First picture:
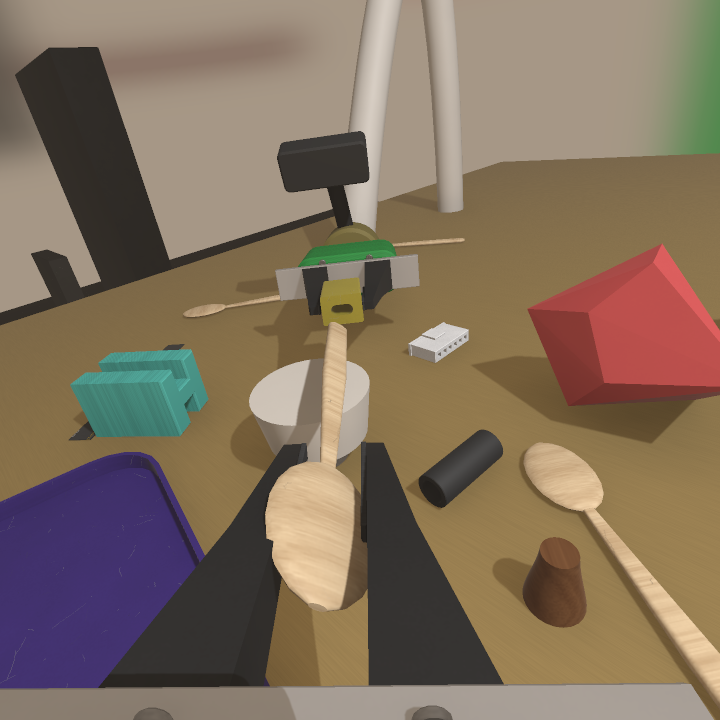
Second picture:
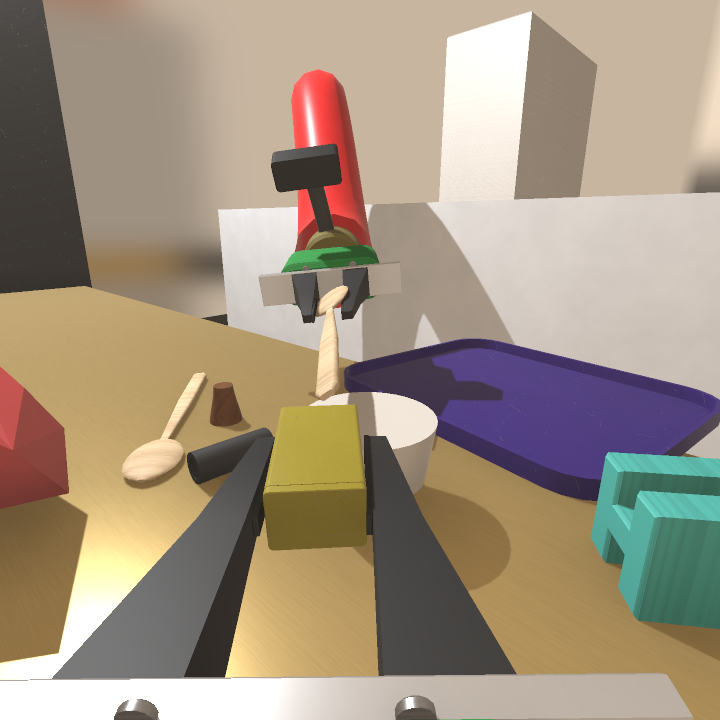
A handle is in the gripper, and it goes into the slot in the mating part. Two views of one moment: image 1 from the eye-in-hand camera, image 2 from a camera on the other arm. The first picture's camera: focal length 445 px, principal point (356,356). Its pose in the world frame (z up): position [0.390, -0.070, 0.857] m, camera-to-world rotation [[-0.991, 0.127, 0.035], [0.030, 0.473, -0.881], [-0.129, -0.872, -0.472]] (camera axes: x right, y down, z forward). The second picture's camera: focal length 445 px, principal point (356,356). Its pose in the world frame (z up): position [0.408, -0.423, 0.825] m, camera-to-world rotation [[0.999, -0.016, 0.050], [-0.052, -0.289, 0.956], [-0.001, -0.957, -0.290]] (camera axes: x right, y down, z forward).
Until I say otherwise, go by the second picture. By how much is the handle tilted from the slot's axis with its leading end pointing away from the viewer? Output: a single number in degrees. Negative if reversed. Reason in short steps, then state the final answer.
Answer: Leading end at (327,395)
50 mm back along its center line: (328,346)
If it were straight, that would be at (328,345)
The difference has a component of 1.4 px away from the viewer
At about 2.03 px/mm, that's 1.4 / 2.03 = 0.7 mm
Its back end leans asin(0.7 / 50) = 1° that way, so its leading end points toward the viewer
So: -1
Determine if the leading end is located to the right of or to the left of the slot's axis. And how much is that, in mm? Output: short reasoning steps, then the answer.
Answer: Leading end at (327,395), slot at (320,429)
Gap along the axis ≈ 24.5 mm
Pushed straight in, it lands at (326,432)
Its miss has a component of 6.6 px to the right
Scale that way ≈ 3.29 px/mm
Offset = 6.6 / 3.29 = 2.0 mm
So: 2.0 mm right
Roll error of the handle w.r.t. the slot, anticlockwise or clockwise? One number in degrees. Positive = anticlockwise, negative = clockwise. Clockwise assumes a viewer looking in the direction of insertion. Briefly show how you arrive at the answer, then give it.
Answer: Across its leading end, its midline runs from (320,399) to (334,390)
Matched to the slot, that would run from (319,395) to (335,394)
So it's rolled about 35° clockwise
So: -35
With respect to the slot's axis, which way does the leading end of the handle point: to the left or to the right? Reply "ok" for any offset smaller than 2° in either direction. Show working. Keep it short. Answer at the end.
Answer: Leading end at (327,395)
50 mm back along its center line: (328,346)
If it were straight, that would be at (328,345)
The difference has a component of 0.7 px to the right
At about 2.18 px/mm, that's 0.7 / 2.18 = 0.3 mm
Its back end leans asin(0.3 / 50) = 0° that way
So: ok
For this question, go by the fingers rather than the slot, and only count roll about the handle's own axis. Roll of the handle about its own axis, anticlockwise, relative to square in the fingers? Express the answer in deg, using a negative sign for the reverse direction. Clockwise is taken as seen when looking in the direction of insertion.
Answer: -31
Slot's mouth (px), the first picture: (342,309)
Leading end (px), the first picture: (337,325)
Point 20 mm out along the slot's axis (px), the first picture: (341,321)
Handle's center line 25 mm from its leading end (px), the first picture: (336,344)
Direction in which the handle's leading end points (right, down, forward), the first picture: [-0.01, -0.40, 0.92]
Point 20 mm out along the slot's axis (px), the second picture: (321,399)
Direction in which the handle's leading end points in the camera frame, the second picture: [0.05, 0.37, -0.93]
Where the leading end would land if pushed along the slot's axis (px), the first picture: (338,311)
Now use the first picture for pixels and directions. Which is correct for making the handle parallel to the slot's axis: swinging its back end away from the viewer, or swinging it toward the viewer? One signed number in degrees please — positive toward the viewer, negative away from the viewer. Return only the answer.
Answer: 1
